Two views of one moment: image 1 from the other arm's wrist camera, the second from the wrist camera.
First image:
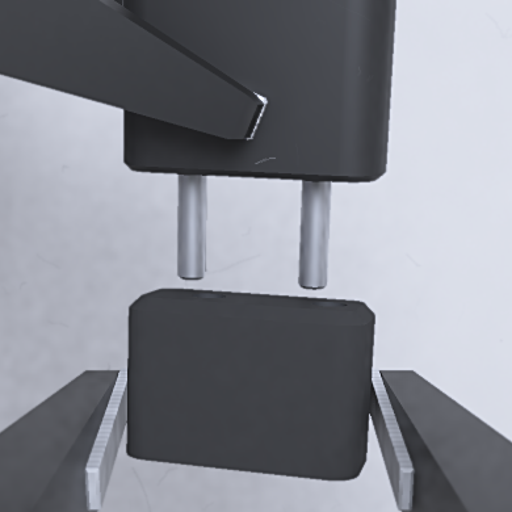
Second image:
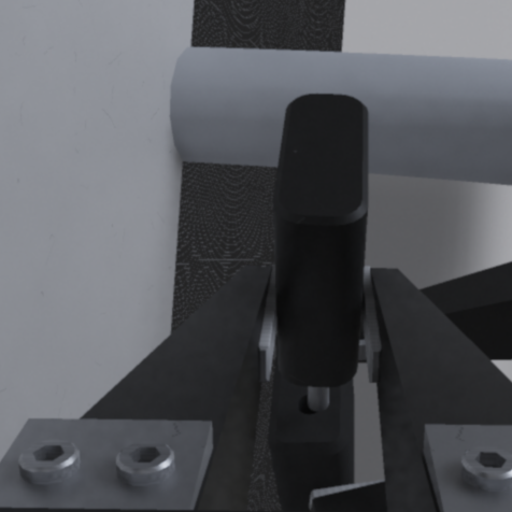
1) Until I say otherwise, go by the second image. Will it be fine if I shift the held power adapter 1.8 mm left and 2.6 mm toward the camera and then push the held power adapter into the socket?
Not yet. That move goes the wrong way. Tilt the held power adapter's rear end 4.8° left, pivoting on its tip. Move the held power adapter 1.8 mm left and 2.6 mm away from the camera. Then slide it straight in.

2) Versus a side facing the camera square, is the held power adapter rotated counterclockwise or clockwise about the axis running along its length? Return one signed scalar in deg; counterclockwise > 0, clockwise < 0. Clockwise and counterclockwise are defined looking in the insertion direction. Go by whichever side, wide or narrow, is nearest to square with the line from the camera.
-1.8

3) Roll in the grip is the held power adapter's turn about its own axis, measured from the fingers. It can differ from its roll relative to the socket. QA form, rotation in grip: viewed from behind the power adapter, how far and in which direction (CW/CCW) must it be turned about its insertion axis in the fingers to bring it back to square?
1.8° CCW

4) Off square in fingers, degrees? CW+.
+1.8°
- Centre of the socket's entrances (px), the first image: [268, 300]
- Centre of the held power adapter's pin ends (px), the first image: [251, 282]
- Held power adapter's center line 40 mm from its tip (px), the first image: [258, 4]
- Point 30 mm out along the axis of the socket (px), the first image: [276, 99]
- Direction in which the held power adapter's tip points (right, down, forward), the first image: [-0.02, 0.96, 0.27]
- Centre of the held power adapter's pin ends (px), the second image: [320, 369]
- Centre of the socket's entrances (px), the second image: [311, 369]
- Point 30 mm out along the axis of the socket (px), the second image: [299, 269]
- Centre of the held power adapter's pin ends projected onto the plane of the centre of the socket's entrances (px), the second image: [321, 377]
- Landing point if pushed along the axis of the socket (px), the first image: [250, 300]

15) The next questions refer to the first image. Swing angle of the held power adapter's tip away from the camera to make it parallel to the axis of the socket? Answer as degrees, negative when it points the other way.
-4.8

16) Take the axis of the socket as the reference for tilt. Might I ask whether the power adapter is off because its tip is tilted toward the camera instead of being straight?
No

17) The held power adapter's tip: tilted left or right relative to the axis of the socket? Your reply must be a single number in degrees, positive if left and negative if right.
-0.7

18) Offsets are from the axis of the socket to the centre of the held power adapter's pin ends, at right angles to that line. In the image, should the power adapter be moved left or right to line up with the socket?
Right
